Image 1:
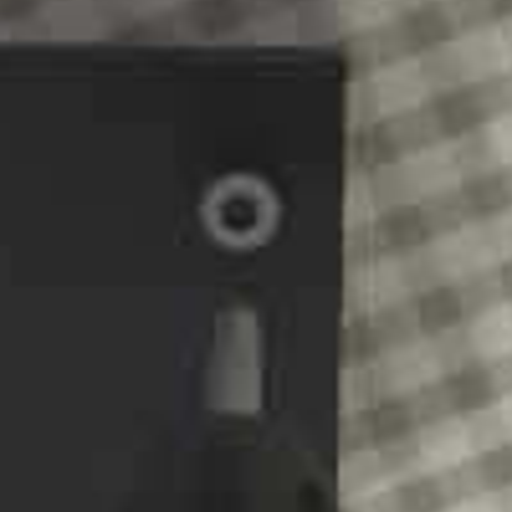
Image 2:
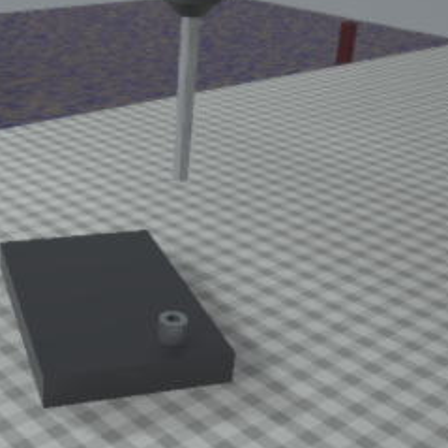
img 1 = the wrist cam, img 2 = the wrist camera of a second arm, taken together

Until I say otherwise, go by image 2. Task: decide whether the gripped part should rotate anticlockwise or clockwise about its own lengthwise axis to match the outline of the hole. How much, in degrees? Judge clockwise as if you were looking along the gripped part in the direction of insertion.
Hard to tell from this view: probably between 23 degrees clockwise and 7 degrees anticlockwise. I'd look again from closer, or from another side.
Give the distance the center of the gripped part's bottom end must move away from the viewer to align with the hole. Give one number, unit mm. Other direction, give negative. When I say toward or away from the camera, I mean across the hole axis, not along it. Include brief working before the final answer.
Image 2: tip at (180, 179), hole at (173, 318)
Image 1: tip at (237, 327), hole at (240, 212)
Let g be the gap along the axis, d the offset away from image 2's camera, and s the offset to the right in image 2
s ≈ -0.4 mm
In image 2 it looks 28.3 mm out along the axis: 0.87 g + 0.5 d = 28.3
In image 1 it looks 0.0 mm across the axis (right is positive): -0.94 d + 0.33 s = 0.0
Solving: g = 32.6 mm, d = -0.1 mm
Answer: 0.1
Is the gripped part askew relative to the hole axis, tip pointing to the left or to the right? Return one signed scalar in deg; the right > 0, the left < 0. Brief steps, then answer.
Tip at (180, 179)
30 mm back along its center line: (190, 28)
If it were straight, that would be at (190, 28)
The difference has a component of 0.0 px to the left
At about 5.33 px/mm, that's 0.0 / 5.33 = 0.0 mm
Its back end leans asin(0.0 / 30) = 0° that way
Answer: 0
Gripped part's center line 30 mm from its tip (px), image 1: (232, 478)
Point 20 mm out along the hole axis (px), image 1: (238, 273)
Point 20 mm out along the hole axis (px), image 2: (178, 236)
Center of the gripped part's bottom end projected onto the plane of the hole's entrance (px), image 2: (171, 318)
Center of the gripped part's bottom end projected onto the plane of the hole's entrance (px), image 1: (240, 217)
